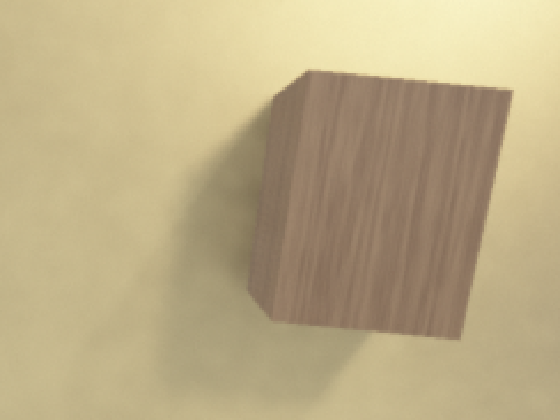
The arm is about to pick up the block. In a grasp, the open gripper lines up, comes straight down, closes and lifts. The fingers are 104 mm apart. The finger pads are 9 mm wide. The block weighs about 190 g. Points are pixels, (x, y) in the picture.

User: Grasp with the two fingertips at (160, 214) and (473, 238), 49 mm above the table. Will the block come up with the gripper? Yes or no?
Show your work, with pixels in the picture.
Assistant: Way in: clear.
The fingers overlap it by 24 mm from their tips.
Width at the pads: 59 mm
Once gripped, the pads press on it head-on.
Weight: about 190 g
Center of mass: (357, 207), 8 mm horizontally from the middle of where it's gripped
The pads can hold that.
Answer: Yes
